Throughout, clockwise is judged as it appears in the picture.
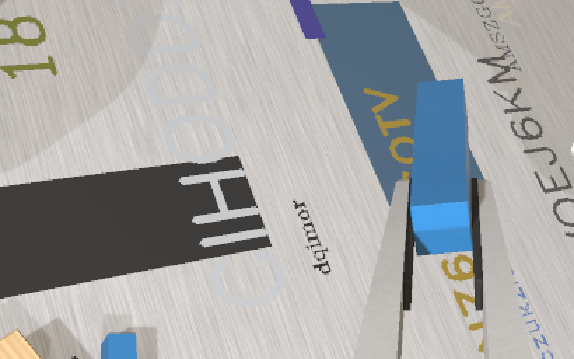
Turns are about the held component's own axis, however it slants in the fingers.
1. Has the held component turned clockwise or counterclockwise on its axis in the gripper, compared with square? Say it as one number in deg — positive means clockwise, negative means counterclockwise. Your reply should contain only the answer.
-6
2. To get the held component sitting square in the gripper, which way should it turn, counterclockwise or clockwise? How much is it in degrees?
clockwise, 6 degrees
